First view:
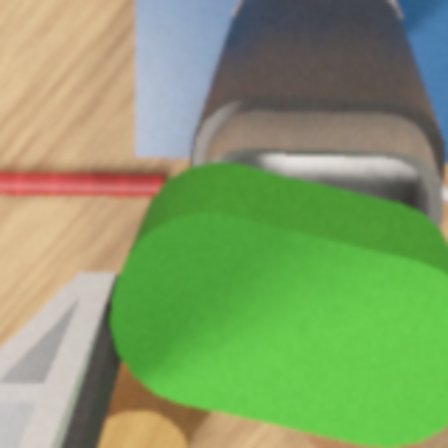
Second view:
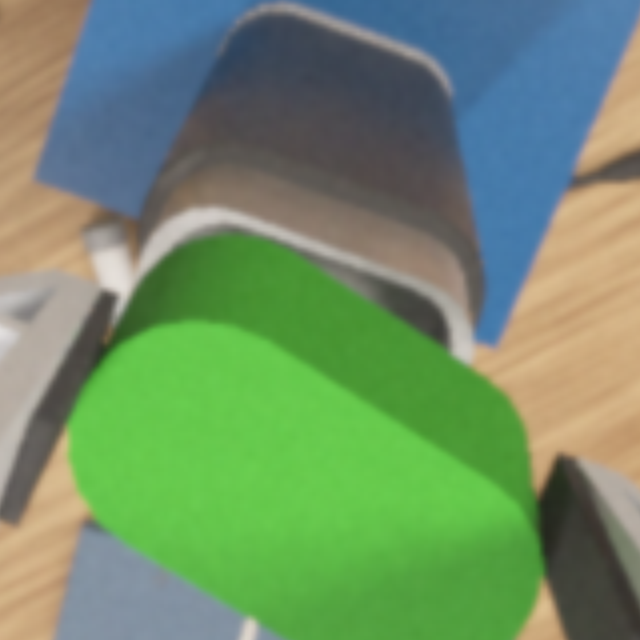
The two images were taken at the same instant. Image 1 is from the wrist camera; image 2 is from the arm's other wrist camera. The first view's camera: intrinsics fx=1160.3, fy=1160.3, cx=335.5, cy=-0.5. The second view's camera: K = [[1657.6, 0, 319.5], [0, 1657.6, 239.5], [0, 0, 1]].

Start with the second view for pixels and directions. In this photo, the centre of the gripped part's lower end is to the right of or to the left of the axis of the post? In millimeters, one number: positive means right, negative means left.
2.9

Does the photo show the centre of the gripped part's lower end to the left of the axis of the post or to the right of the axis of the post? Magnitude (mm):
Right, 2.9 mm

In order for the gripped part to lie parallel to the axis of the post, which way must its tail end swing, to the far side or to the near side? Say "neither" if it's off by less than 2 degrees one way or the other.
Near side

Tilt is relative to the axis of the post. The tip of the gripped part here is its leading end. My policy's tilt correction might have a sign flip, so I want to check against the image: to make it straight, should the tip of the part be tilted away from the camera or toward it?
The tip should be tilted away from the camera.

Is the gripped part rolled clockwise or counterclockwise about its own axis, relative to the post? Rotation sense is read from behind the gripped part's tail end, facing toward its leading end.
Clockwise

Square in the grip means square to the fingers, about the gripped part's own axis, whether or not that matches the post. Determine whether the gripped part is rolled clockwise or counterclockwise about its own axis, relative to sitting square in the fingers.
Clockwise
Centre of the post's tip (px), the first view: [319, 206]
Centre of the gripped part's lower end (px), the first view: [298, 264]
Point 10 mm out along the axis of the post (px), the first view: [319, 232]
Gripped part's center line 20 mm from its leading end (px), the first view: [298, 326]
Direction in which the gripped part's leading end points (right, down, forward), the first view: [-0.03, -0.13, 0.99]
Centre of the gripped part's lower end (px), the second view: [323, 403]
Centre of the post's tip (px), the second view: [304, 321]
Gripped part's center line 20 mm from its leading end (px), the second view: [307, 504]
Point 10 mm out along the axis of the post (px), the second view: [299, 353]
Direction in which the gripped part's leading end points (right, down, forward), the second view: [0.07, -0.34, 0.94]
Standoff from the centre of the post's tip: 20.9 mm
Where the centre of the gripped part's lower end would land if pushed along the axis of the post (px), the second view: [329, 329]
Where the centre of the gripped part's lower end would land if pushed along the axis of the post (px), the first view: [299, 206]

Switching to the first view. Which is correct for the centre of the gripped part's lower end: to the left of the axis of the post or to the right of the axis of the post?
Left

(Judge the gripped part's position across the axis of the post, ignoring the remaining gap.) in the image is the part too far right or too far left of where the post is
too far left
